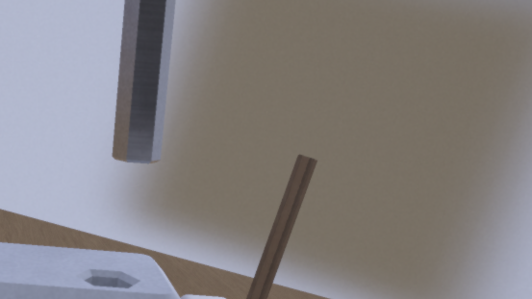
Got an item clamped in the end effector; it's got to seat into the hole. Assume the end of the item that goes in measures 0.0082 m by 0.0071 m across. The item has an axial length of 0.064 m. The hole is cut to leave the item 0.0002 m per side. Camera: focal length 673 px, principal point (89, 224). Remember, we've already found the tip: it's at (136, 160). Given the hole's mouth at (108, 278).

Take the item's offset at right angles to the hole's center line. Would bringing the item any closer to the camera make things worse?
No
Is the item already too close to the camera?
No
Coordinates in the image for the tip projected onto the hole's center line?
(120, 165)
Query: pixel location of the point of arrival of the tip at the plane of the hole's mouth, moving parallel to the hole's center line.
(123, 266)
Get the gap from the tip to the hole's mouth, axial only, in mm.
18
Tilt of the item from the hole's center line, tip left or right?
Right
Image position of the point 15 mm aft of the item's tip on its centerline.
(144, 69)
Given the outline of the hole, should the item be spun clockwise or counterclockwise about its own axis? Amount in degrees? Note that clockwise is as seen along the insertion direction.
1° counterclockwise
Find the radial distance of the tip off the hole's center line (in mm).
9
